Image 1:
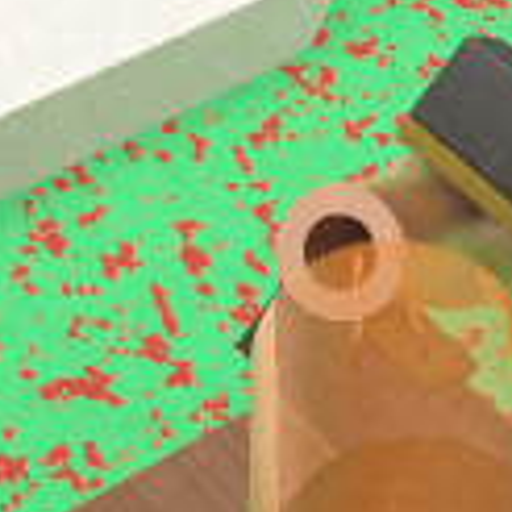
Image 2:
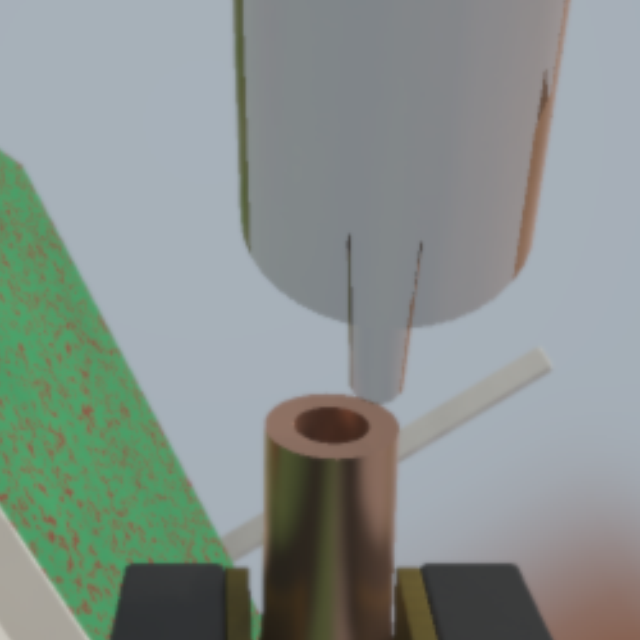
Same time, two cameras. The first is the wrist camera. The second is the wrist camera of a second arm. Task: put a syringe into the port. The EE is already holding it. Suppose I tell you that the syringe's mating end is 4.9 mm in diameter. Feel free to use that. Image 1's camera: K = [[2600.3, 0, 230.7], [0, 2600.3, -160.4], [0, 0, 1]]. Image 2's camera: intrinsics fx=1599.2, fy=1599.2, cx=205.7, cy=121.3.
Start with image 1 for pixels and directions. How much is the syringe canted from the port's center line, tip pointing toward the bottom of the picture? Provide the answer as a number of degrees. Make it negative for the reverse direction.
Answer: -23
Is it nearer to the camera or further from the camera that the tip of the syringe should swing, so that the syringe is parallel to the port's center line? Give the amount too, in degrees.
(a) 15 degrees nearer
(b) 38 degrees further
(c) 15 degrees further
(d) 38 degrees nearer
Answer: a
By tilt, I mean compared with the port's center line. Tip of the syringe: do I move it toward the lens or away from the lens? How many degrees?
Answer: Toward the lens, 15°
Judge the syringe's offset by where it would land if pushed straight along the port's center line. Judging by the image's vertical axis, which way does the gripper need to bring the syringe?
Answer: Up
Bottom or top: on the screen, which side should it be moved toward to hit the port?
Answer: top
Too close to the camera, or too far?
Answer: Too close.
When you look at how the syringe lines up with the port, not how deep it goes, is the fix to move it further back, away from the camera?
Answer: Yes
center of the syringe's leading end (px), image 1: (379, 264)
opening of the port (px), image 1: (339, 252)
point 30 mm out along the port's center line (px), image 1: (191, 287)
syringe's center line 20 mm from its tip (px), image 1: (394, 385)
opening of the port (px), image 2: (331, 424)
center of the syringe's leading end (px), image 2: (376, 382)
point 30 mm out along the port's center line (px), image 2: (341, 43)
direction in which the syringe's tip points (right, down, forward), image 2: [0.04, 0.71, 0.70]
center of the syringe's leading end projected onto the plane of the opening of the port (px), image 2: (374, 452)
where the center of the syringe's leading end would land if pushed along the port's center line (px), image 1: (403, 258)
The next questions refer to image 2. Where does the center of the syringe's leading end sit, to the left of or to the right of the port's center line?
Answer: right
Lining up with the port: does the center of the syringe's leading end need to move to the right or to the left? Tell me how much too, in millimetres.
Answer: 3.2 mm left
